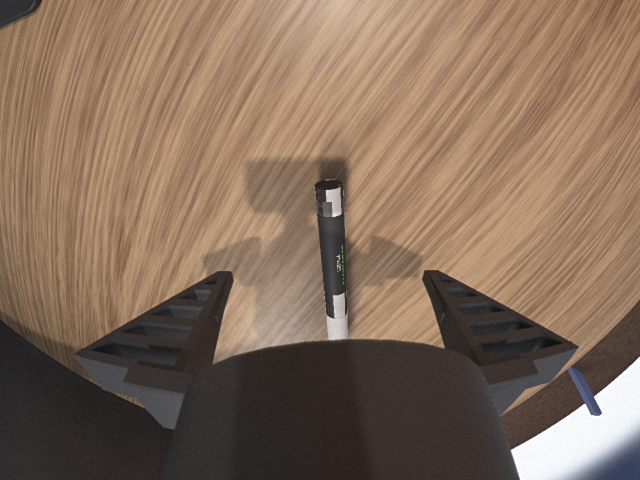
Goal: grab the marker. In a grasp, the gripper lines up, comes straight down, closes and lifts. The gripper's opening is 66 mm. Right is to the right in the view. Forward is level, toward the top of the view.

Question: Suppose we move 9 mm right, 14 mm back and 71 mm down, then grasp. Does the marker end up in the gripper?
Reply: No
